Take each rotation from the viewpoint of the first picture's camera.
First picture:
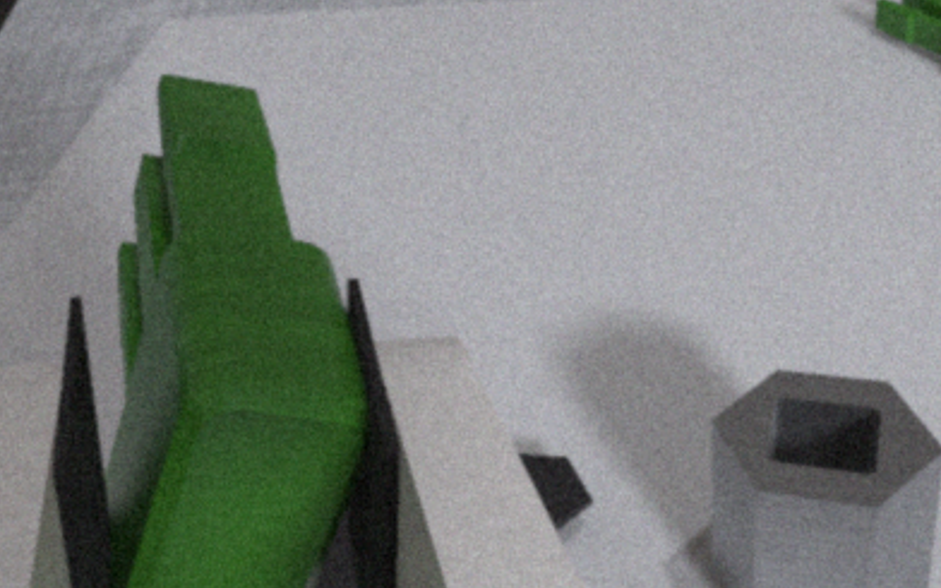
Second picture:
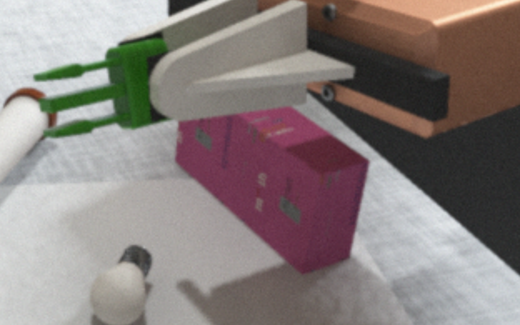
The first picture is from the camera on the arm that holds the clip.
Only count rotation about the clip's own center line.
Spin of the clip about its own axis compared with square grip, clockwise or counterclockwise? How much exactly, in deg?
17° clockwise
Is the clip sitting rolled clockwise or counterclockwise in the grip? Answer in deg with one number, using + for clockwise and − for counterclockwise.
17
